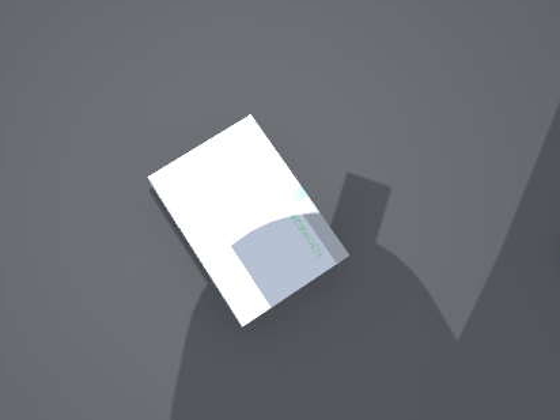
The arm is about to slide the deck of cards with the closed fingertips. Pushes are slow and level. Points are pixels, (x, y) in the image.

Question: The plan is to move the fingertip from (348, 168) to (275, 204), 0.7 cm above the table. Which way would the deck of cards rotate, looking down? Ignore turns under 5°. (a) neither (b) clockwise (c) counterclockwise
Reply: a
